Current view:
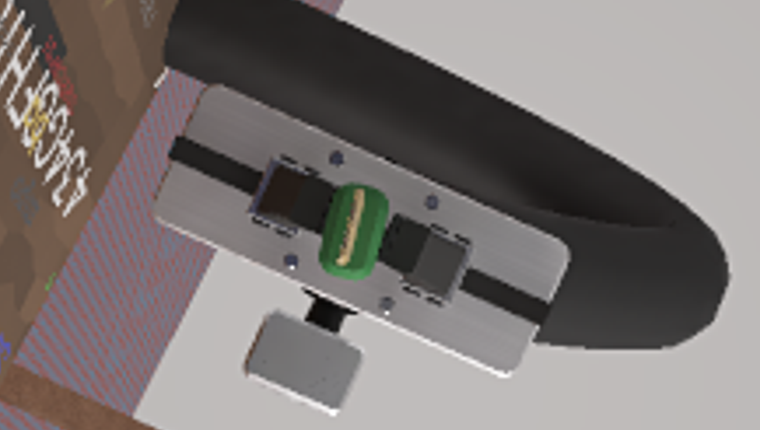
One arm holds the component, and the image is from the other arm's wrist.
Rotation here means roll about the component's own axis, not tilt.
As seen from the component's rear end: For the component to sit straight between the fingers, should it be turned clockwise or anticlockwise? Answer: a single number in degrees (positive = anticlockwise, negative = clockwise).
10

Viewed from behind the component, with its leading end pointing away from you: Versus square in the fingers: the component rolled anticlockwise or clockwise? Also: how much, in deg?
Clockwise, 10°
